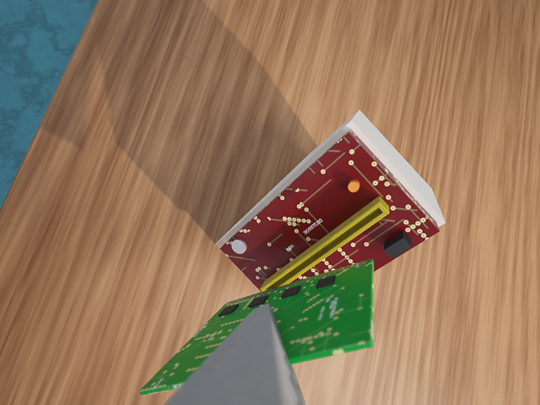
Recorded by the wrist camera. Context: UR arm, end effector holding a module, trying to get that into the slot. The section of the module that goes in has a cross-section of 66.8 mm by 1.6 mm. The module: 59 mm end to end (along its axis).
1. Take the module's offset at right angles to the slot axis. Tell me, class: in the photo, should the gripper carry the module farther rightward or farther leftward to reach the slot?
It should carry it farther rightward.

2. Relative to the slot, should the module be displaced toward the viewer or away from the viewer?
Toward the viewer

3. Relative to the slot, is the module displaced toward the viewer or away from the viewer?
Away from the viewer

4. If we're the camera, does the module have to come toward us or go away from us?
toward us

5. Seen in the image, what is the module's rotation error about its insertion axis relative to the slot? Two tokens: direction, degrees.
clockwise 18.8

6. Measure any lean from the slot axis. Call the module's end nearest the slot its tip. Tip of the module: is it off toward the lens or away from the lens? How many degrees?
Away from the lens, 11.7°

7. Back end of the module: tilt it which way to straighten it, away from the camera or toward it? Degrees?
Away from the camera, 11.7°
